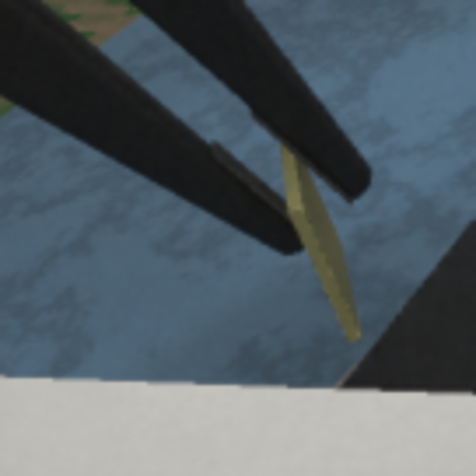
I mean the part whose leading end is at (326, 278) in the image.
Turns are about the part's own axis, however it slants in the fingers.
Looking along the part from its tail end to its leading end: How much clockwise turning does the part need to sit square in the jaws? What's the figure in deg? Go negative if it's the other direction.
23.3
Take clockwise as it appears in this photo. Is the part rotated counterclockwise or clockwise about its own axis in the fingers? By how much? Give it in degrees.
23.3° clockwise
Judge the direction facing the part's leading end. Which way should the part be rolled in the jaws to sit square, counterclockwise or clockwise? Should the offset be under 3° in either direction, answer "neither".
Counterclockwise
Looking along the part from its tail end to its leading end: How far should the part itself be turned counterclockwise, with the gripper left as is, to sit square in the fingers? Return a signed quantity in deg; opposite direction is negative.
-23.3
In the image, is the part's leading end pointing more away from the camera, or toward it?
Toward
